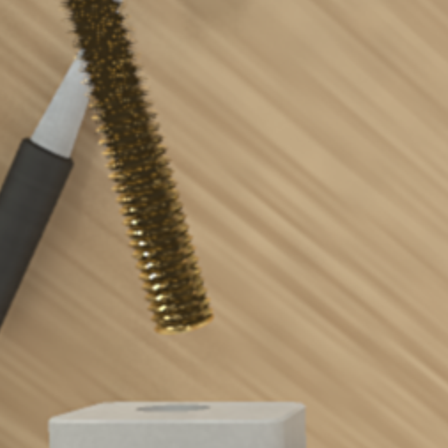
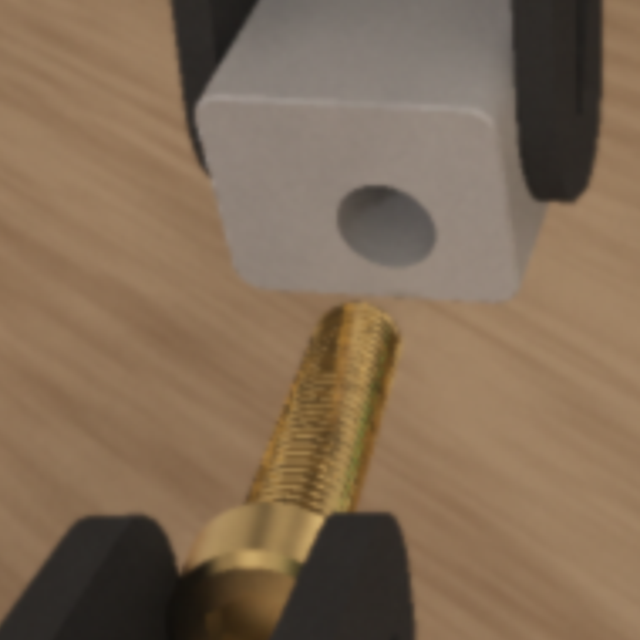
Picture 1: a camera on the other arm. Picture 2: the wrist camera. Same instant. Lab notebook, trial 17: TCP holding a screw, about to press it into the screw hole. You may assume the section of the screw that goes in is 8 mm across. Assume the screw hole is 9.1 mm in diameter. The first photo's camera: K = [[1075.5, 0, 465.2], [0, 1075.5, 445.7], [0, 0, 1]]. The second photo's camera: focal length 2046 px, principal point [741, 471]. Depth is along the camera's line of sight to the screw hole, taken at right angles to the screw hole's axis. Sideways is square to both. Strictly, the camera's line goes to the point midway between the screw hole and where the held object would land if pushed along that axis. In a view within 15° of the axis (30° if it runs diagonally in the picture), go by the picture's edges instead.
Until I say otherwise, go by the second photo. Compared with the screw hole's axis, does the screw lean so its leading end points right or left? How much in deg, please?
Left, 2 degrees

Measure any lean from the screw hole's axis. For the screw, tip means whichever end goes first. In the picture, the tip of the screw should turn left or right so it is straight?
right

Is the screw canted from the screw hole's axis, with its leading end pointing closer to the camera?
No

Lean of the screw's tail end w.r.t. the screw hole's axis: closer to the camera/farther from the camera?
Closer

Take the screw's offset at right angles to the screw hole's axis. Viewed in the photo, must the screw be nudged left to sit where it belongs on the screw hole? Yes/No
Yes

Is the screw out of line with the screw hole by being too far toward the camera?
No

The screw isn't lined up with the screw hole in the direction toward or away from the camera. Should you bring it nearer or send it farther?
Nearer
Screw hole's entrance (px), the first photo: [173, 408]
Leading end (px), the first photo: [185, 325]
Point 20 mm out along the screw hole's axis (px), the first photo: [167, 245]
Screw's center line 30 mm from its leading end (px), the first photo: [115, 82]
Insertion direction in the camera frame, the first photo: [0.00, 0.99, 0.14]
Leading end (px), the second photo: [358, 341]
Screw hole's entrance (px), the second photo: [386, 227]
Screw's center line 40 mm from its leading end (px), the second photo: [278, 573]
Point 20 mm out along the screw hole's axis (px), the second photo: [322, 371]
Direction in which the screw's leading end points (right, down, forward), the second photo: [-0.03, -0.46, 0.89]
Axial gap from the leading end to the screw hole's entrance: 10.2 mm
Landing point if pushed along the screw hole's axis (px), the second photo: [388, 270]
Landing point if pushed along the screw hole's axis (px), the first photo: [188, 404]
